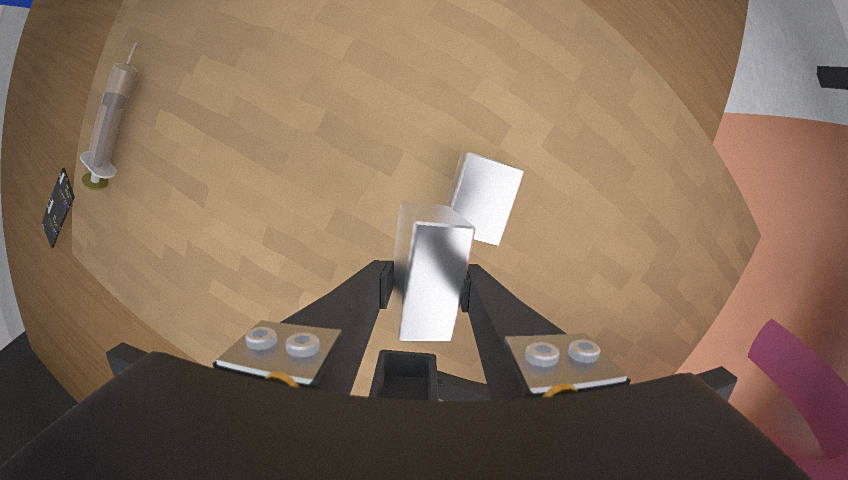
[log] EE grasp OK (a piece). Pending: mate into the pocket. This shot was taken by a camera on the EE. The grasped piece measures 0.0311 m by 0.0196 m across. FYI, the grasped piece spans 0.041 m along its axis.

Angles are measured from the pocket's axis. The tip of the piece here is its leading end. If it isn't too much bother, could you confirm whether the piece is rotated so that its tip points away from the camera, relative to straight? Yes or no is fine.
Yes
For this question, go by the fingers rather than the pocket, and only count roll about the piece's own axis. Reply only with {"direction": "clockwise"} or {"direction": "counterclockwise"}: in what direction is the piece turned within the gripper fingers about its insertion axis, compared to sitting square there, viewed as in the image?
{"direction": "counterclockwise"}
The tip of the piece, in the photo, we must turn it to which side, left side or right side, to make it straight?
right
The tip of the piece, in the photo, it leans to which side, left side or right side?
left
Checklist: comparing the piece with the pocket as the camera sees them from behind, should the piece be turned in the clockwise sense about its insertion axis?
Yes
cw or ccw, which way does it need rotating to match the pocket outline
cw
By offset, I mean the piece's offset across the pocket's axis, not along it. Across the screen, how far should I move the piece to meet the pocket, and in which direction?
3.1 mm to the left
